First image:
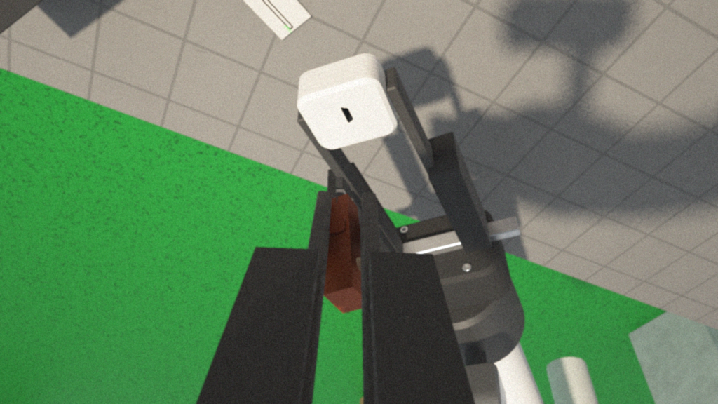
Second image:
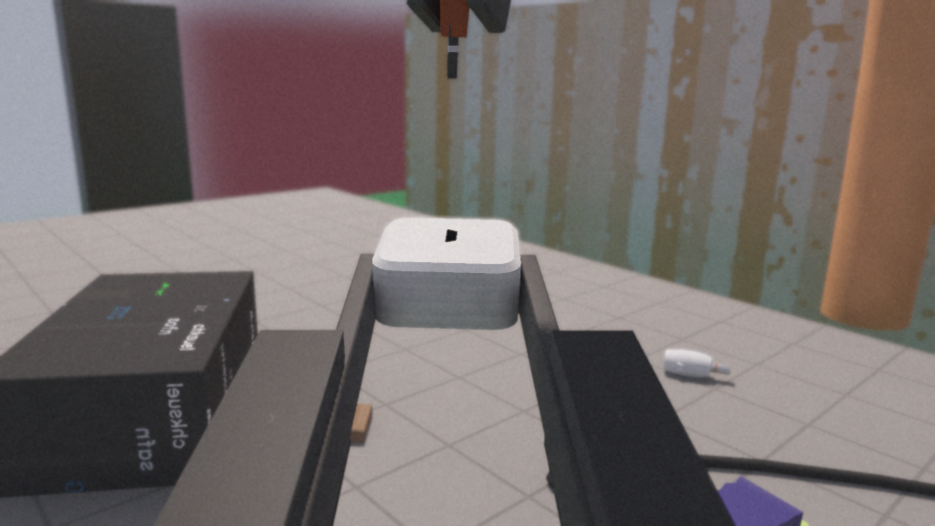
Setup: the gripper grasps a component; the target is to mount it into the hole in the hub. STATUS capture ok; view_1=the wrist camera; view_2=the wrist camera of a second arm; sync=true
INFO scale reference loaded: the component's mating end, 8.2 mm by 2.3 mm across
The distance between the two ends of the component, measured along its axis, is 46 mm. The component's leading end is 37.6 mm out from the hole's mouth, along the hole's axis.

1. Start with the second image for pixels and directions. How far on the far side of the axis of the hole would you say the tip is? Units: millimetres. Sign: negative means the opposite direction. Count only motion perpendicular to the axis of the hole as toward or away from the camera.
3.5
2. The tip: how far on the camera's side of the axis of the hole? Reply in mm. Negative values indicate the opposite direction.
-3.5
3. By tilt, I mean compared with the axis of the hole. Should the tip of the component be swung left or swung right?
It should be swung right.
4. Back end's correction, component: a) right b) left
b
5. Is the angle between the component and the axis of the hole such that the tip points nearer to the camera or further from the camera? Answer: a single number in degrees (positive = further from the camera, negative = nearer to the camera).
-1
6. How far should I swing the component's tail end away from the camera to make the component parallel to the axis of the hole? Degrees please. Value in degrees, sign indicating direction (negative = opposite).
-1
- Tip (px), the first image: [343, 182]
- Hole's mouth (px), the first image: [347, 114]
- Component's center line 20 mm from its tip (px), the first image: [345, 229]
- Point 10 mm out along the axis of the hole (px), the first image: [347, 132]
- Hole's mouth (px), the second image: [451, 235]
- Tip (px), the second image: [451, 76]
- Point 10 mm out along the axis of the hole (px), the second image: [451, 197]
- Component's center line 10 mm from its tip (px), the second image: [453, 30]
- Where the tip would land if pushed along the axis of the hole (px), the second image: [451, 230]
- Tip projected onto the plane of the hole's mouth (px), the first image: [343, 108]
